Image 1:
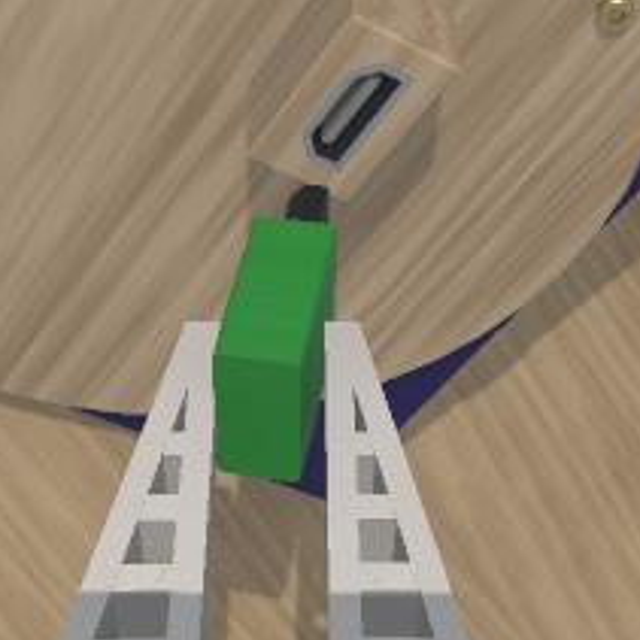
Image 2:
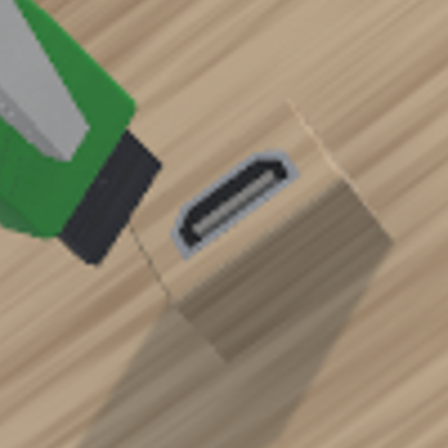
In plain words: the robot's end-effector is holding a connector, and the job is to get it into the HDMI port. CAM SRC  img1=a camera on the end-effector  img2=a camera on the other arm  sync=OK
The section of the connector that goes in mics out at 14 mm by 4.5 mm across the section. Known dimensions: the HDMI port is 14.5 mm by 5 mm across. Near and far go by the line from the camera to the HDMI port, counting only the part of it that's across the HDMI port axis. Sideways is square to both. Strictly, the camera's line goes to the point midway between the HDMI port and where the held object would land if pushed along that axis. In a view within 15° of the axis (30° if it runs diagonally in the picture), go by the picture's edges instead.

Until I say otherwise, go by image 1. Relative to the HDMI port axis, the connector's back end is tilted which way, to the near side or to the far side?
Near side
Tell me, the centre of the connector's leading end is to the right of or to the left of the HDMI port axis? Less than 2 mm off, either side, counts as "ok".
Left
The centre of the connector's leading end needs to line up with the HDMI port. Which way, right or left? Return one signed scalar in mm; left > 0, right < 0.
-5
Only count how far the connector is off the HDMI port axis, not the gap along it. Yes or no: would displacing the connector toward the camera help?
Yes
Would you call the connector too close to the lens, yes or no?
No
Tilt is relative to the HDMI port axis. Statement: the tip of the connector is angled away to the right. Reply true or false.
true
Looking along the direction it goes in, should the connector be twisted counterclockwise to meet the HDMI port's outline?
No.
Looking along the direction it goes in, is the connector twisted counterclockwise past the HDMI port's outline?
Yes.
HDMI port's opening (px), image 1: [350, 115]
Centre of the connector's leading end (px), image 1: [309, 229]
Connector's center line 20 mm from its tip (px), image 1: [277, 347]
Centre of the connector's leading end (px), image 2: [120, 214]
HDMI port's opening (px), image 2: [230, 198]
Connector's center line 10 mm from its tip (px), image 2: [67, 163]
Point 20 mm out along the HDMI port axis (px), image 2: [149, 106]
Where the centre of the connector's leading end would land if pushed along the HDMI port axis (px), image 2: [160, 256]
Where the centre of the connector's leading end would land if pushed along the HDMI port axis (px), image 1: [309, 175]
